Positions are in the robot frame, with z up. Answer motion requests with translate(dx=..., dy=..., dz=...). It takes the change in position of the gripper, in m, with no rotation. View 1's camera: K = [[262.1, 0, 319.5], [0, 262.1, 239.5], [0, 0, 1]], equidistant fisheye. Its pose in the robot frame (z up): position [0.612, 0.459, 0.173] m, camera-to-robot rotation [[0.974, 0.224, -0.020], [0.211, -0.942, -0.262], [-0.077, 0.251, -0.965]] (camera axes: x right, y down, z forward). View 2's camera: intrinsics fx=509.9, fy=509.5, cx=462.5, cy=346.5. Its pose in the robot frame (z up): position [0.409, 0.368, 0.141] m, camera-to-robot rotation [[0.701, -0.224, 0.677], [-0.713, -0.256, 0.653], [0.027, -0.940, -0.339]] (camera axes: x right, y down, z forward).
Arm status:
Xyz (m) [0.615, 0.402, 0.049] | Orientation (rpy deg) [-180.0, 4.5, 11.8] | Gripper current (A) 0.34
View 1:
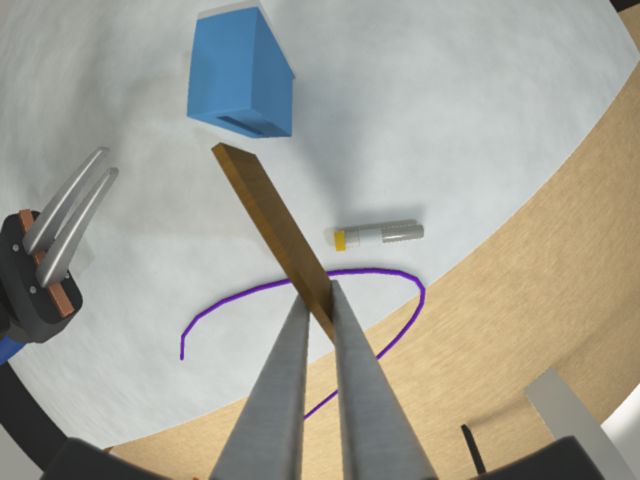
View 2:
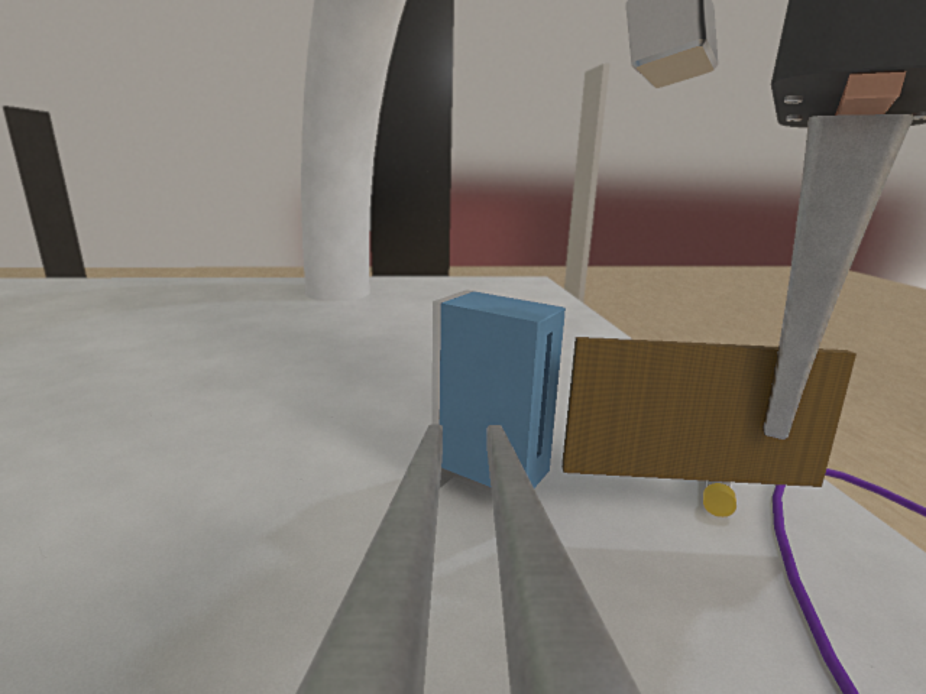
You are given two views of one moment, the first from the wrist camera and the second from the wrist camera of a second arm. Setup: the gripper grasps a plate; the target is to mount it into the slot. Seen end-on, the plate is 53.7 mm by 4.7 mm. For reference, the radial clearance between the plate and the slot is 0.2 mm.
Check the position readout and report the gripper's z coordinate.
0.049 m
